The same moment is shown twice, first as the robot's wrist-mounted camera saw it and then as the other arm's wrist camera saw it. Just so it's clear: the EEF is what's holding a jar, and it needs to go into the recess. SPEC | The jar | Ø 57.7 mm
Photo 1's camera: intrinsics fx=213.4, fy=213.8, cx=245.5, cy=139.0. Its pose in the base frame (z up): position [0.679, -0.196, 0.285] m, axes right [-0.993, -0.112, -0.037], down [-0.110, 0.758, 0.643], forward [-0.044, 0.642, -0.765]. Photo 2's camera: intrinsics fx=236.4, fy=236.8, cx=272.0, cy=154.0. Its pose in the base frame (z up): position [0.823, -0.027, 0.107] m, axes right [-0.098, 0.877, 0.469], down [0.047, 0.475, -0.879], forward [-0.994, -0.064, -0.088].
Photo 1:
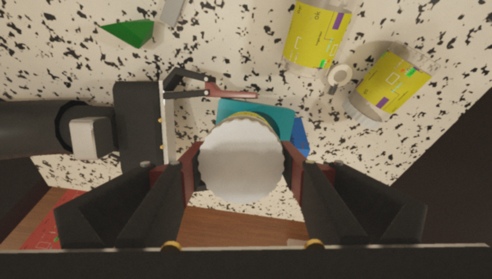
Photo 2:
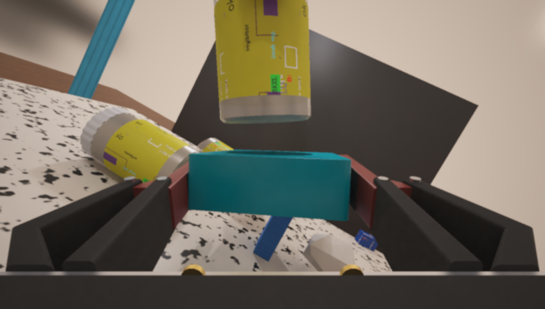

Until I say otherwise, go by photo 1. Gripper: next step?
Tilt the jar's tail end 3° right and 4° down in the image, pivoting on its leading end. Shift the jar 11.0 mm right and 3.2 mm down in the image. Then guide it straight in.
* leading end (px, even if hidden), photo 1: x=245, y=138
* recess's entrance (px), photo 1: x=254, y=137
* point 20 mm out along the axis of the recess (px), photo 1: x=255, y=141
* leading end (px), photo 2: x=265, y=121
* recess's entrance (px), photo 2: x=269, y=152
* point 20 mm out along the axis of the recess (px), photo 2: x=270, y=124
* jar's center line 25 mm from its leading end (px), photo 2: x=264, y=82
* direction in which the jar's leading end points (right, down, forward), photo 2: [0.04, 0.99, 0.10]
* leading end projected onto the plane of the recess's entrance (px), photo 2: x=265, y=153
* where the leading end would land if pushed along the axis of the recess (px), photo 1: x=245, y=134
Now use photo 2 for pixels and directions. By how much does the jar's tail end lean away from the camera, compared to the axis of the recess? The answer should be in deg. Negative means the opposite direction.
-3
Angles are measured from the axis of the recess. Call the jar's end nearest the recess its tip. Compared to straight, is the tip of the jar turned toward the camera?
No
